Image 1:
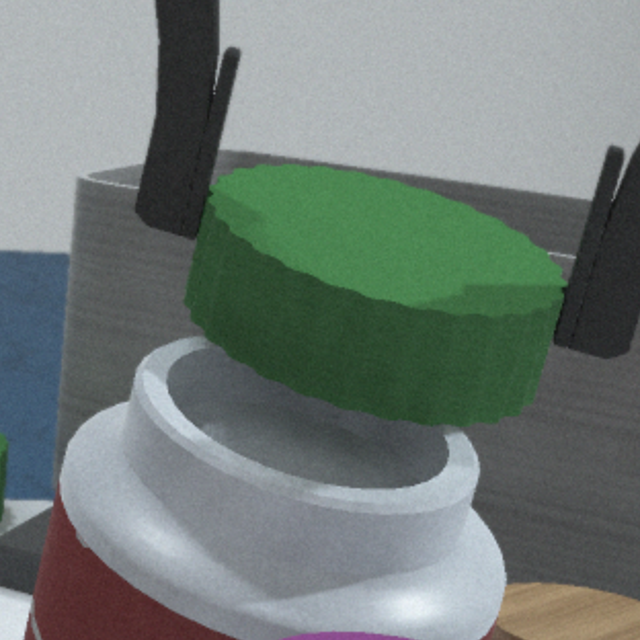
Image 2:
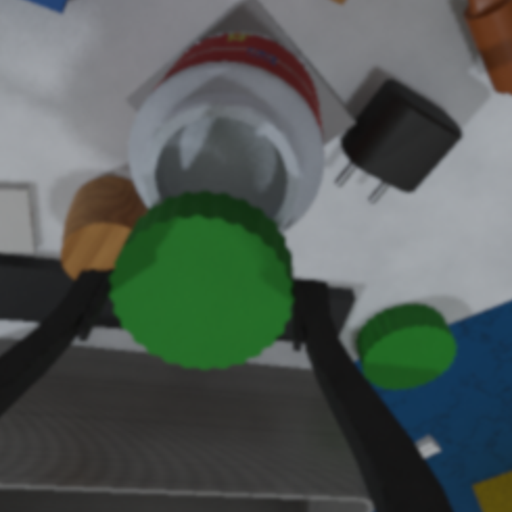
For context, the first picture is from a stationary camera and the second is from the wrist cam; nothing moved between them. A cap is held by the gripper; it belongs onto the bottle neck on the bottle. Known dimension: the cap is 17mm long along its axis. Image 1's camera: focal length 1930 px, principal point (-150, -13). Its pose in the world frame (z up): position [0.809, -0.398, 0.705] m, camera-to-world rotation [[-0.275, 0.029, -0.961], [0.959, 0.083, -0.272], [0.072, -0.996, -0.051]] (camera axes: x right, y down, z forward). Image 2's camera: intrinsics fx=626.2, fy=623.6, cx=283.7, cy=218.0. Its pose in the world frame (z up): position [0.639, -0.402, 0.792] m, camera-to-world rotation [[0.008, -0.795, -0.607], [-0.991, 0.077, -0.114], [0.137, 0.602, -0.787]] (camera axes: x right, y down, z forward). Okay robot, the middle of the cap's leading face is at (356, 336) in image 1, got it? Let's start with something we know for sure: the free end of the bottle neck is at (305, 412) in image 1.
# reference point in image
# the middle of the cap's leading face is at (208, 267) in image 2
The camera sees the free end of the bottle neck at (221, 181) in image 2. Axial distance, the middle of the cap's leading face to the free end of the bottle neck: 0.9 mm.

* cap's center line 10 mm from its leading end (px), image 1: (372, 277)
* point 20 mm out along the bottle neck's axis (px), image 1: (339, 282)
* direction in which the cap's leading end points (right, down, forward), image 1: [-0.17, 0.95, 0.27]
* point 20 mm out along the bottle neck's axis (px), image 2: (213, 210)
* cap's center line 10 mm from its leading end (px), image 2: (204, 284)
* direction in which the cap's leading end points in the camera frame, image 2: [0.02, -0.44, 0.90]
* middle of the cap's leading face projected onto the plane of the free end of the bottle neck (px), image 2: (209, 265)
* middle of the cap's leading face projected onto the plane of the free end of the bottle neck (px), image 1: (355, 342)
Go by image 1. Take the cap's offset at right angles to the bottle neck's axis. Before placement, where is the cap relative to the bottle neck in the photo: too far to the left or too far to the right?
It's too far to the right.
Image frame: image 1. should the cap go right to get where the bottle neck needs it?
no
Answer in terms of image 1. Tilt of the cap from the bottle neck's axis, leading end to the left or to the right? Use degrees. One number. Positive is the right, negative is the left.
0
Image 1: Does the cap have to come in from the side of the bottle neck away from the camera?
Yes
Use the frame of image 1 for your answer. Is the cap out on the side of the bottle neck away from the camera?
Yes
